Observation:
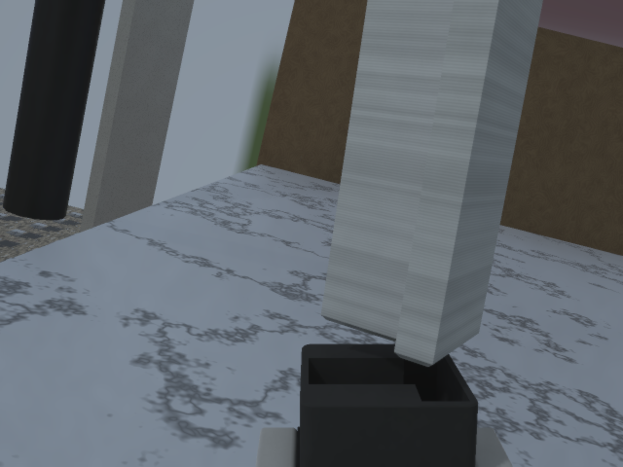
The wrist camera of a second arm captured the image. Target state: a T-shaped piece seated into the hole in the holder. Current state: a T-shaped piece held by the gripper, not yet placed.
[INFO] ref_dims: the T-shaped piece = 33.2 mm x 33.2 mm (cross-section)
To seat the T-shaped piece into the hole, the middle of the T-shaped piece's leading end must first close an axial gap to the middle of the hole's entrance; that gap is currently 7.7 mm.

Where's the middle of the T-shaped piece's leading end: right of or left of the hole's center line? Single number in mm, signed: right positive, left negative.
2.8
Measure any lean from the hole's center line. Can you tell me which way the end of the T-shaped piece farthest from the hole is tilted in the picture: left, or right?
Right
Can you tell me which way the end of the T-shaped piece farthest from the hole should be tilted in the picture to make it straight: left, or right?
Left
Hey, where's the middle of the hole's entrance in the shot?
(380, 370)
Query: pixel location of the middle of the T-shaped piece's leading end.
(392, 332)
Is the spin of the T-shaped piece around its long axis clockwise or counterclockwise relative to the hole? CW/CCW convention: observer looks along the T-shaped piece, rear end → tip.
clockwise
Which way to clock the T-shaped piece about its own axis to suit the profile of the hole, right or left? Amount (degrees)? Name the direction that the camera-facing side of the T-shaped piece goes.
32° right
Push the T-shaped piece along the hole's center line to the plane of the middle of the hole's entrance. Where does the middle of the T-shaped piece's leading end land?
(392, 361)
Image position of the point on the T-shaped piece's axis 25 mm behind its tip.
(409, 233)
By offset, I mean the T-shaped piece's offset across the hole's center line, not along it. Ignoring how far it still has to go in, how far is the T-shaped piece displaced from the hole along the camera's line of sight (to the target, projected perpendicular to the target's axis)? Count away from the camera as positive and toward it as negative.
+6.1 mm
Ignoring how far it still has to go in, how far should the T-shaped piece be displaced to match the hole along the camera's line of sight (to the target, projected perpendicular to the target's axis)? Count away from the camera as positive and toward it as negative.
-6.1 mm
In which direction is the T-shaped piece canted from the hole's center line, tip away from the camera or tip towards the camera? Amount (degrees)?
1° towards
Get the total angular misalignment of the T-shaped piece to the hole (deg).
8
